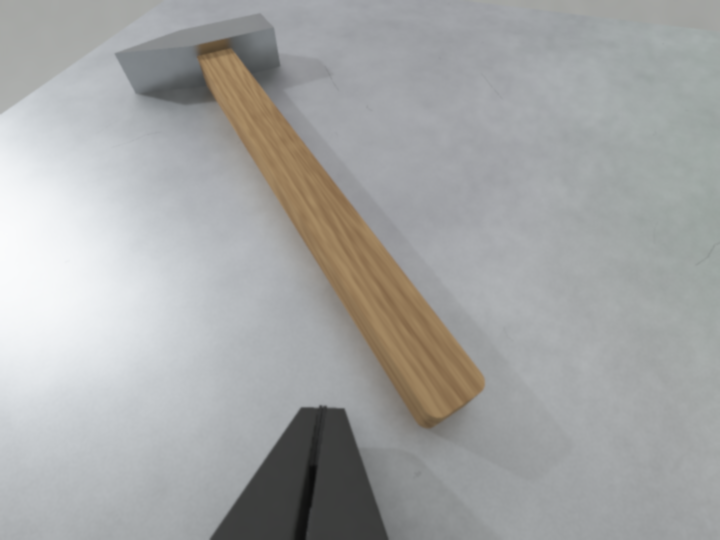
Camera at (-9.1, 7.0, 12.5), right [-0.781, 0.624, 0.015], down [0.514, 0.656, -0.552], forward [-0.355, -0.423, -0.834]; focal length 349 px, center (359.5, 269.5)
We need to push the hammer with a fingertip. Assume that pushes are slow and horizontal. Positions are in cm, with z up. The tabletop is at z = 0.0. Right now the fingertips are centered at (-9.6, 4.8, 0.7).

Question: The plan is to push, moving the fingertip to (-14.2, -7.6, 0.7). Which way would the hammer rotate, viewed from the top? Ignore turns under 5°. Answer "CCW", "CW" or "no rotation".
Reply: no rotation

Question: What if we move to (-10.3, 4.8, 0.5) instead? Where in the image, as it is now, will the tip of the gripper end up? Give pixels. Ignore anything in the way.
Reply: (341, 411)

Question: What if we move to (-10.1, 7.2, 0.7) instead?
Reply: (384, 483)
